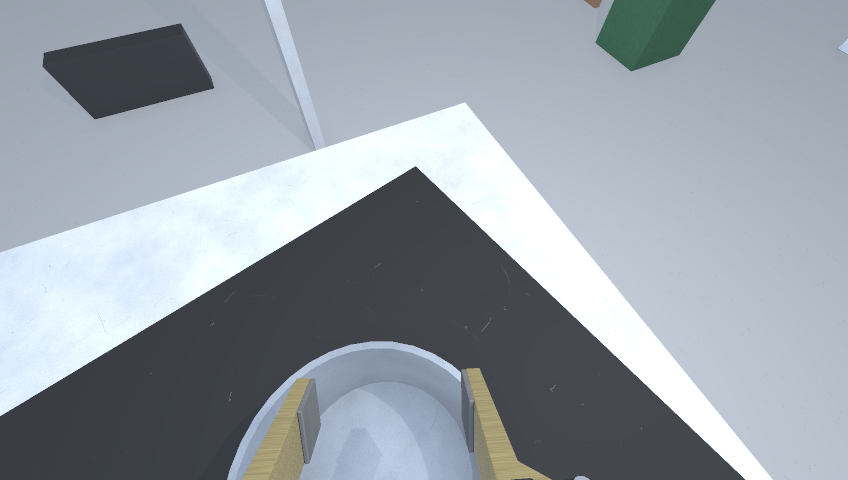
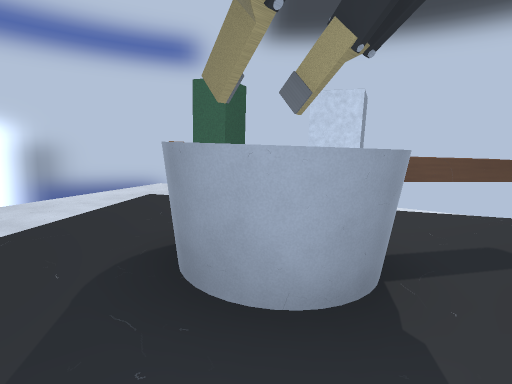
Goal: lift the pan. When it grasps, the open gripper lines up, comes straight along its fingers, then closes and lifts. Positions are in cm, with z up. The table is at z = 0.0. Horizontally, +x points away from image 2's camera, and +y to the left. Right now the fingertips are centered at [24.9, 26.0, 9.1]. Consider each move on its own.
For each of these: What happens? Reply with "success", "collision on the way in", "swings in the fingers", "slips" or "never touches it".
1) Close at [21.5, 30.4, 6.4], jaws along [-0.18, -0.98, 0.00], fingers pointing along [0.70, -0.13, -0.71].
swings in the fingers
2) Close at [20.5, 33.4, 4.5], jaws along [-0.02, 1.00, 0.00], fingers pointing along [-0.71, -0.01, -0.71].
collision on the way in
